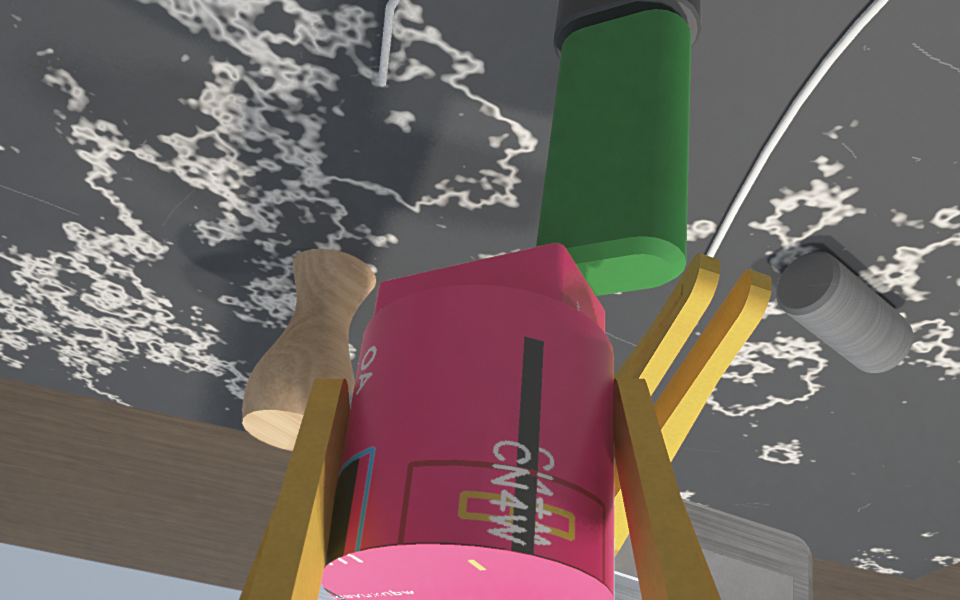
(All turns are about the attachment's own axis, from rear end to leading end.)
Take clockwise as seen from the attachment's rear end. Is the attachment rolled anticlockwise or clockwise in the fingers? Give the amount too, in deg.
26° anticlockwise
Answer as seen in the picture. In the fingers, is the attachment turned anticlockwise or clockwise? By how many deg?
26° anticlockwise
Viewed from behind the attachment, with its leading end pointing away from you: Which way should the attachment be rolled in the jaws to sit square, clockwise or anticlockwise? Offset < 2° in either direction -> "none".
Clockwise
